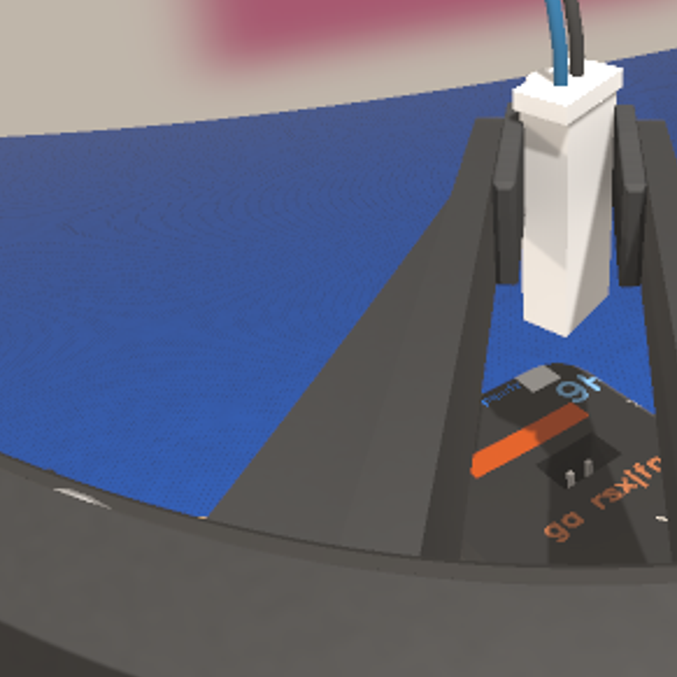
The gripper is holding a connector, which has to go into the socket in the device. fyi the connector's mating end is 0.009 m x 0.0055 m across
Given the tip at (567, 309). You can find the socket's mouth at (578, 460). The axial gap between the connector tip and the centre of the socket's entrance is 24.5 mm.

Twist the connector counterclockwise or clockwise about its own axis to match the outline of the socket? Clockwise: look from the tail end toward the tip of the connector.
Clockwise

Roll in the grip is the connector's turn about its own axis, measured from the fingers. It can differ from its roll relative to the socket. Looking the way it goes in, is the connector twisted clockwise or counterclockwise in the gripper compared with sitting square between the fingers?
It's twisted clockwise in the gripper.

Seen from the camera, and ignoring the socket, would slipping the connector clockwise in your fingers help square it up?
No

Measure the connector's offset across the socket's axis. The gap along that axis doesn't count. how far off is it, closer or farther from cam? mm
farther, 1.4 mm

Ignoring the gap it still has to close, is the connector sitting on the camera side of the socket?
No

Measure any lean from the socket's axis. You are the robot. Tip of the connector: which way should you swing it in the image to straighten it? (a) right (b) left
a

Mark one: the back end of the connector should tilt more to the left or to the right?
left

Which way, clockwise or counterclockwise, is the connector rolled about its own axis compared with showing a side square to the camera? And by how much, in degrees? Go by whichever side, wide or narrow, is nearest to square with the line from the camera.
Clockwise, 32 deg

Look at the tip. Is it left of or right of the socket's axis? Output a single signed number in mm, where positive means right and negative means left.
-0.1

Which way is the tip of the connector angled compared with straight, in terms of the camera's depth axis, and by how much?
Away from the camera, 4°

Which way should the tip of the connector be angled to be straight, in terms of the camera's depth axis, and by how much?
Toward the camera, 4°
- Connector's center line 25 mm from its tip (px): (569, 115)
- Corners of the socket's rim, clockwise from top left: (534, 465), (591, 431), (622, 453), (565, 489)
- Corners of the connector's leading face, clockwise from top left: (523, 321), (567, 281), (608, 296), (566, 339)
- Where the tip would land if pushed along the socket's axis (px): (577, 452)
